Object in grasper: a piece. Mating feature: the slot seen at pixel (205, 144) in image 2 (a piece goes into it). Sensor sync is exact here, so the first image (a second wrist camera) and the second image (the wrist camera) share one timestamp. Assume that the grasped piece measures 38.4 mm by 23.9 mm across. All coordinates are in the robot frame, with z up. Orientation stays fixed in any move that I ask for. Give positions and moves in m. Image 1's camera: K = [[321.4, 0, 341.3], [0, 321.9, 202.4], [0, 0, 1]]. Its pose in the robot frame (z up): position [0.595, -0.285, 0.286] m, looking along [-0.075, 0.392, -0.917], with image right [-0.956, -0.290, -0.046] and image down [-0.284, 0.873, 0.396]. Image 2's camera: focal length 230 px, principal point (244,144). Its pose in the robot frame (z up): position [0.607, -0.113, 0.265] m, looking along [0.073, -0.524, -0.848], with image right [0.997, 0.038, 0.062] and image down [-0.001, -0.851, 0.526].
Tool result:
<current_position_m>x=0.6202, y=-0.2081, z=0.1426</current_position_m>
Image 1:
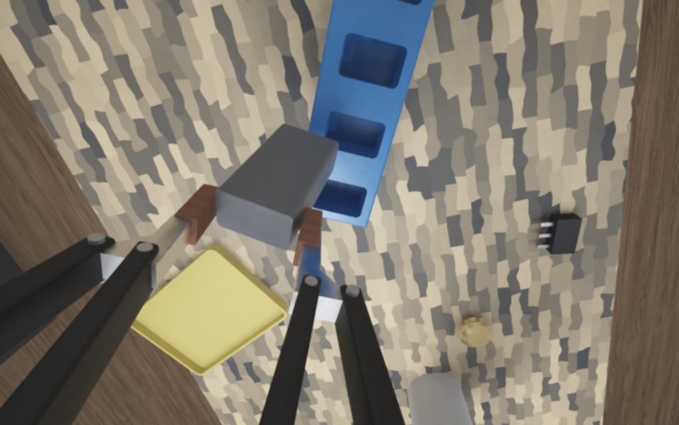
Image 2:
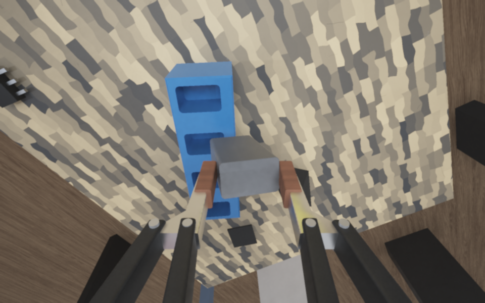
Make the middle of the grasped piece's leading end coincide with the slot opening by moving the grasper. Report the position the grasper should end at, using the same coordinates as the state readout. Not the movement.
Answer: x=0.5934, y=-0.2192, z=0.1155

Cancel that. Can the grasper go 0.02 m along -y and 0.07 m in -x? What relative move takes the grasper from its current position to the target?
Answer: x=-0.0700, y=-0.0200, z=0.0000
